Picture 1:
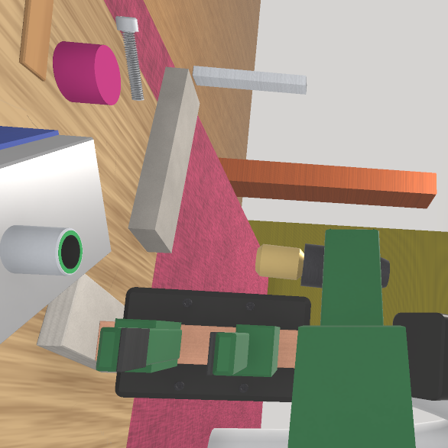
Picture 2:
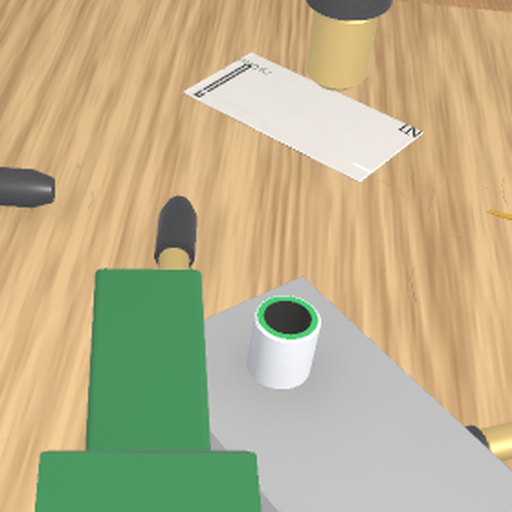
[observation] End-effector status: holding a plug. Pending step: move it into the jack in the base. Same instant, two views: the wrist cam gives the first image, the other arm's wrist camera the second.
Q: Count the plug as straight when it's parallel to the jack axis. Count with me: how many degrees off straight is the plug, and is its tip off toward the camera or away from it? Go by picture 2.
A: 5.1 degrees, away from the camera.
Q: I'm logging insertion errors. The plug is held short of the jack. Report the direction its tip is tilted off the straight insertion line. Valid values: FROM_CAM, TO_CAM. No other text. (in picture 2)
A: FROM_CAM
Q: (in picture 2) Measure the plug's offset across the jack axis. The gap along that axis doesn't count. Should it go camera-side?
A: Yes.
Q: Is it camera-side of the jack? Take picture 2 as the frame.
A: No.
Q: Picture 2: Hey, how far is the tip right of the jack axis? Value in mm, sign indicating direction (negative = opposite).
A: 0.3
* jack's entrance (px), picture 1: (70, 252)
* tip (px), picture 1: (256, 259)
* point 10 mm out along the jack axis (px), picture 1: (106, 253)
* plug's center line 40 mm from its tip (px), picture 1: (385, 273)
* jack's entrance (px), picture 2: (287, 317)
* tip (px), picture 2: (335, 78)
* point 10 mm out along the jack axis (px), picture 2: (294, 281)
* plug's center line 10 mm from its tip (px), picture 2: (344, 21)
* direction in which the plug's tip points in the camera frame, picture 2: [0.01, 0.59, 0.81]
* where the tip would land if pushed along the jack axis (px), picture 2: (289, 314)
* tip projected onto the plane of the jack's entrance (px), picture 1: (69, 249)
